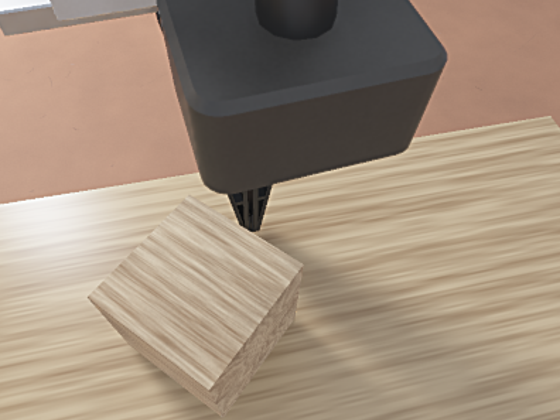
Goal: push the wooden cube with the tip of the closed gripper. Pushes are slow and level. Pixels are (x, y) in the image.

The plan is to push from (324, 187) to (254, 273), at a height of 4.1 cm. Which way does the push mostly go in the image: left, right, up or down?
down

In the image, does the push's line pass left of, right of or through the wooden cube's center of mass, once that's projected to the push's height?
Right of it

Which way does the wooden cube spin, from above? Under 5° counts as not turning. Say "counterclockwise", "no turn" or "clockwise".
clockwise
